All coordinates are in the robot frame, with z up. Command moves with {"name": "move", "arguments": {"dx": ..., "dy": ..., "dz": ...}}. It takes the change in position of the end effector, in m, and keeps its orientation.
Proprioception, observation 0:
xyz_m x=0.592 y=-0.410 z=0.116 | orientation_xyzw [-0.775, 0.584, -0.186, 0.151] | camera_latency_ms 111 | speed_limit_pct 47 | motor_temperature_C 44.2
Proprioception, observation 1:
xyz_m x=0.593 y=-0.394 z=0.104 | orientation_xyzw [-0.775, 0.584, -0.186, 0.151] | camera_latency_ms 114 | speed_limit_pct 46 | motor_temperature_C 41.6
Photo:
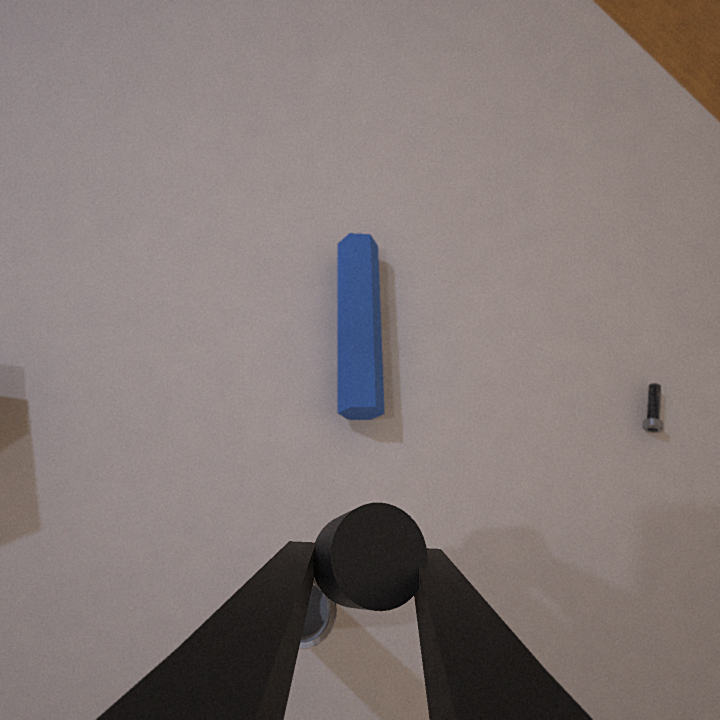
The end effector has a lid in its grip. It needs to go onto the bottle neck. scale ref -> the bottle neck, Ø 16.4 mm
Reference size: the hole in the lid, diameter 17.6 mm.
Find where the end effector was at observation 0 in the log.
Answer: x=0.592 y=-0.410 z=0.116
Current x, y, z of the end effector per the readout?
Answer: x=0.593 y=-0.394 z=0.104
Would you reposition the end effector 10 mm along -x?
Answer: {"name": "move", "arguments": {"dx": -0.010, "dy": 0.000, "dz": 0.000}}
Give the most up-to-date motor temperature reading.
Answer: 41.6 C
